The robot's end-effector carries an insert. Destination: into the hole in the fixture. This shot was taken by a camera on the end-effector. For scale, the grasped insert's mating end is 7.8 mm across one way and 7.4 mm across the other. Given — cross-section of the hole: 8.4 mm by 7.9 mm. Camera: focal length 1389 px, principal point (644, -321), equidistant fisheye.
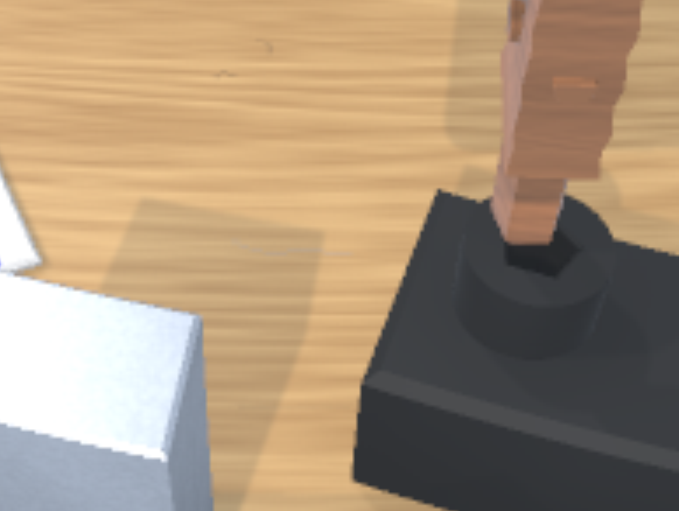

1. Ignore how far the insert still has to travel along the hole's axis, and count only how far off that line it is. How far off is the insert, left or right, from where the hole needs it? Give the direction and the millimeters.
2 mm left

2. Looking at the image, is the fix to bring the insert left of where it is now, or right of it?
The fix is to bring it right.

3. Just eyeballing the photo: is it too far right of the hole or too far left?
It's too far left.

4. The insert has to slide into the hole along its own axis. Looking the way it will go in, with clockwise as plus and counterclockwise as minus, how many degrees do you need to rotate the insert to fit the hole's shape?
+16°

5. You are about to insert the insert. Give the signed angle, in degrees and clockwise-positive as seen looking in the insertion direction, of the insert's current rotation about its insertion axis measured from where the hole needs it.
-16°

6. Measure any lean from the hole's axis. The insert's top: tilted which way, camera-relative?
Toward the camera.

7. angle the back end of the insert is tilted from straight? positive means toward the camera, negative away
+5°

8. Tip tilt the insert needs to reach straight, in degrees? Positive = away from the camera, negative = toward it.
-5°

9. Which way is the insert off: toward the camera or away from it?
Away from the camera, 2 mm.
